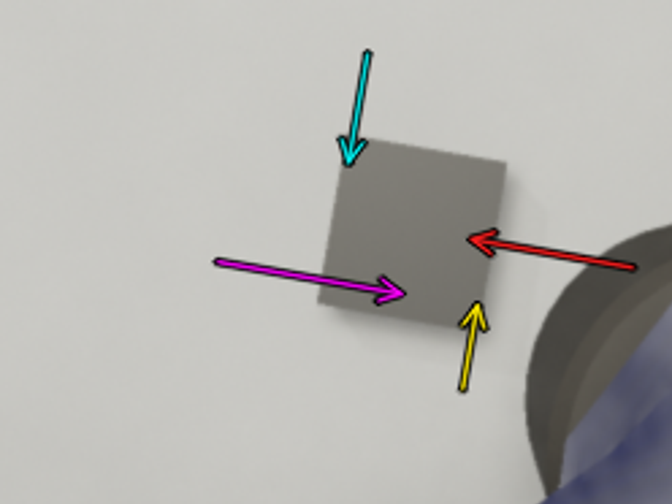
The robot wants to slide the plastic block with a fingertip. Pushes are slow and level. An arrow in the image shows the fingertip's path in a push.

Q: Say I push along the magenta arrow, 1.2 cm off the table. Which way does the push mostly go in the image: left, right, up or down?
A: right

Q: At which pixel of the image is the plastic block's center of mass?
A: (413, 230)

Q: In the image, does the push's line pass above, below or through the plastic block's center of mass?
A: Below it

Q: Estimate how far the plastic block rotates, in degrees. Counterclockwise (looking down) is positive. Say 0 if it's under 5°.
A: 30
